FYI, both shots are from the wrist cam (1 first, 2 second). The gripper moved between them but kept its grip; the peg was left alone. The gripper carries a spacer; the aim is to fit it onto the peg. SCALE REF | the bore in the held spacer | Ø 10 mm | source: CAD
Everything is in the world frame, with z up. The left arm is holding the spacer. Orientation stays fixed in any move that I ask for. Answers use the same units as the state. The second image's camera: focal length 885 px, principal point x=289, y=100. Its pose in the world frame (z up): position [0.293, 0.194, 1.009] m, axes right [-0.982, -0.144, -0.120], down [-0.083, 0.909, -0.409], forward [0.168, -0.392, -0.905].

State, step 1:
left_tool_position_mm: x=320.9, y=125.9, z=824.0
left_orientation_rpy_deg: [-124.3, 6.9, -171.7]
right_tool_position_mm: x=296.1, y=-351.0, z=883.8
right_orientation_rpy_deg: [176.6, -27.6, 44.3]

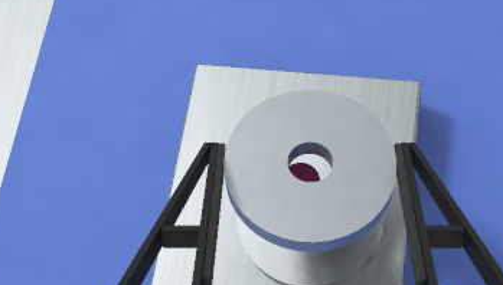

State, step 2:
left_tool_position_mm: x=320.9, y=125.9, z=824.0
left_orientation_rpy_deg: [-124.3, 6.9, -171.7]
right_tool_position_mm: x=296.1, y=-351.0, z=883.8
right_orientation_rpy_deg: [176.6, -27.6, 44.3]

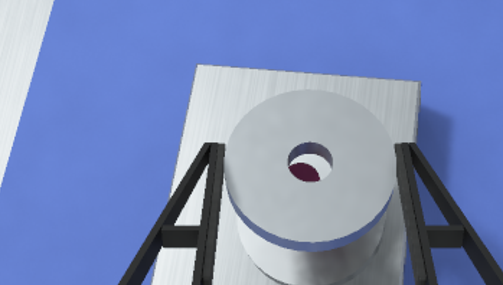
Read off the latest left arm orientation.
[-124.3, 6.9, -171.7]

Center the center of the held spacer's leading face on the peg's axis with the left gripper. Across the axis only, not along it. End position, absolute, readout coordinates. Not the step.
x=323.5, y=126.5, z=824.0
